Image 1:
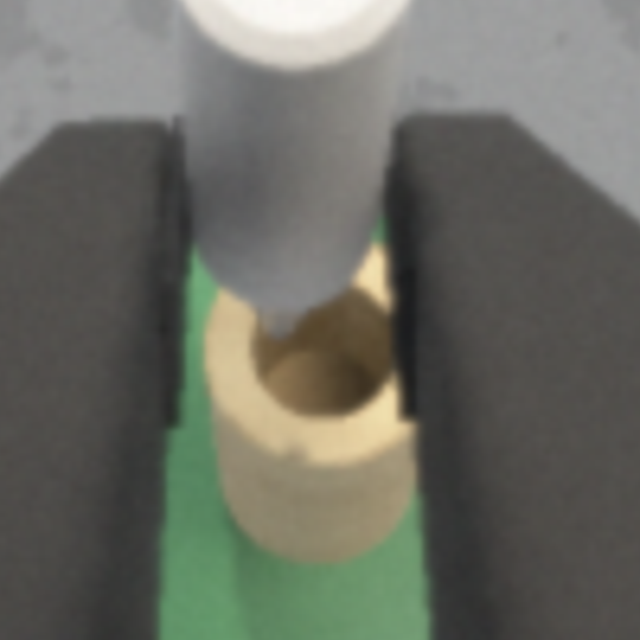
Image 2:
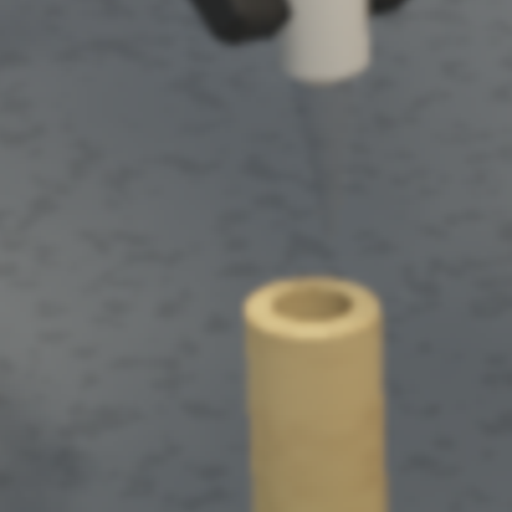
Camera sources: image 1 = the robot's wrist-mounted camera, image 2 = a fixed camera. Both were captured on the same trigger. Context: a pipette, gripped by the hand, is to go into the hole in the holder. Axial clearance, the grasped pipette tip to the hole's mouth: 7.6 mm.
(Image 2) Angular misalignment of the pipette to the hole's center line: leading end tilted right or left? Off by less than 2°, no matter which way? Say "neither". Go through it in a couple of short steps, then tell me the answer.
Leading end at [330, 234]
20 mm back along its center line: [323, 66]
If it were straight, that would be at [324, 64]
The difference has a component of 0.9 px left
At about 9.53 px/mm, that's 0.9 / 9.53 = 0.1 mm
Its upper end leans asin(0.1 / 20) = 0° that way
Answer: neither

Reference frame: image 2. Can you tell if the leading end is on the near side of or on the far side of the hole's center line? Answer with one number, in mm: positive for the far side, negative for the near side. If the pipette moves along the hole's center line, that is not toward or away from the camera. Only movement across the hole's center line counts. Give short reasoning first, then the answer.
Image 2: leading end at [330, 234], hole at [312, 305]
Image 1: leading end at [278, 325], hole at [323, 347]
Let g be the gap along the axis, d the offset away from image 2's camera, and s the offset to the right in image 2
s ≈ 2.2 mm
In image 2 it looks 7.5 mm out along the axis: 0.9 g + 0.43 d = 7.5
In image 1 it looks 1.1 mm out along the axis: 0.23 g - 0.9 d + 0.37 s = 1.1
Solving: g = 7.6 mm, d = 1.6 mm
Answer: 1.6

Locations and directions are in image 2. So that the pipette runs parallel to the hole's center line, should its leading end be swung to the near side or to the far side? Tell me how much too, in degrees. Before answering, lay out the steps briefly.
If it were straight, the pipette would be seen about 65° from end-on
It's seen about 64° from end-on
Its upper end leans 65 - 64 = 1° to the near side, so its leading end points to the far side
Answer: 1° to the near side

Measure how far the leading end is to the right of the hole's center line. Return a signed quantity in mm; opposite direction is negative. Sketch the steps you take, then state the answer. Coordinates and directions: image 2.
Leading end at [330, 234], hole at [312, 305]
Gap along the axis ≈ 7.6 mm
Pushed straight in, it lands at [332, 298]
Its miss has a component of 20.9 px right
Scale that way ≈ 9.36 px/mm
Offset = 20.9 / 9.36 = 2.2 mm
Answer: 2.2
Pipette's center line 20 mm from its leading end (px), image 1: [282, 224]
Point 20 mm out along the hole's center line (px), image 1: [328, 262]
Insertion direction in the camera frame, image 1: [0.00, 0.34, 0.94]
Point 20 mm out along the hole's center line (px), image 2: [305, 135]
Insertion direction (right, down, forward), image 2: [0.10, 0.94, 0.33]
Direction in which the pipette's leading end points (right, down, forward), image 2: [0.11, 0.93, 0.35]
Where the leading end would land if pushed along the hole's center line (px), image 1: [278, 355]

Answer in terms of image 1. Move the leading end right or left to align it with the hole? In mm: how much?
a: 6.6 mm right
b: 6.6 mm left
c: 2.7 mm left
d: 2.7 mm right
d

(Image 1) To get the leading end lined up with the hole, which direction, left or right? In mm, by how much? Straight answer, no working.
2.7 mm right
